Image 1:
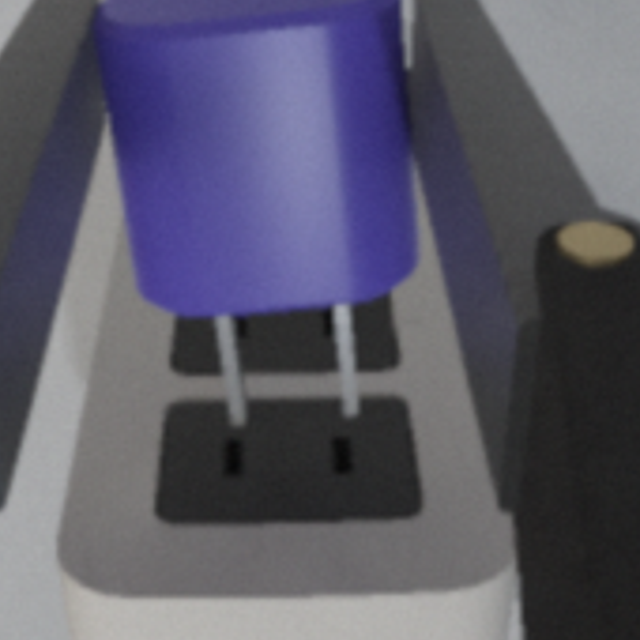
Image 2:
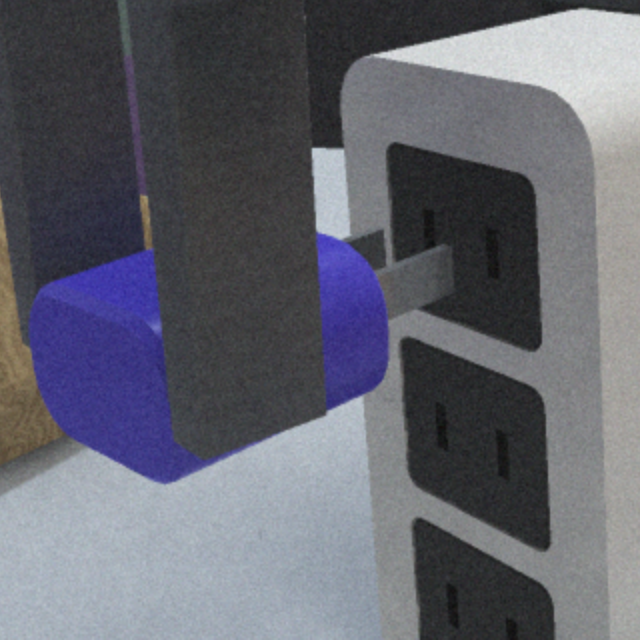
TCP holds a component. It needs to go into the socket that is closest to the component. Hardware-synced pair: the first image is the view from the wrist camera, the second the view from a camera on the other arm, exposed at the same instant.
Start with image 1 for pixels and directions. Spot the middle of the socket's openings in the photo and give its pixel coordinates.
[287, 456]
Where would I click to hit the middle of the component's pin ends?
[295, 406]
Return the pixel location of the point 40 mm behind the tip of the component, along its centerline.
[256, 85]
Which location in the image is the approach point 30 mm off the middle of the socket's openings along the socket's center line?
[284, 234]
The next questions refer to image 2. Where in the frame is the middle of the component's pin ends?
[416, 257]
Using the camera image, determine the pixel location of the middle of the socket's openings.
[460, 243]
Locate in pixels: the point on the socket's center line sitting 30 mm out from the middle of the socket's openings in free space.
[277, 303]
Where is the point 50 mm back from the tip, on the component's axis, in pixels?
[99, 383]
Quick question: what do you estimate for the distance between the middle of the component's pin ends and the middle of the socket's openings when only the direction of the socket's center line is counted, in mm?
6.9 mm
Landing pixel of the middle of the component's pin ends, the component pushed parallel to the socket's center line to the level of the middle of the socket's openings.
[455, 244]
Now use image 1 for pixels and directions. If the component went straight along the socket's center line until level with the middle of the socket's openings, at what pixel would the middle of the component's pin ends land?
[295, 453]
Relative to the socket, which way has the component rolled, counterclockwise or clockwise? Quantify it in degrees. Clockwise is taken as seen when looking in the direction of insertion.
0 degrees
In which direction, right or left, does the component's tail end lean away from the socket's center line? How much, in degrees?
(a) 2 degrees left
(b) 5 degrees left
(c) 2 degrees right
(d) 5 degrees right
b
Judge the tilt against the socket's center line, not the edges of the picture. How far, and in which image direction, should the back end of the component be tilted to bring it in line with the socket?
5° to the right
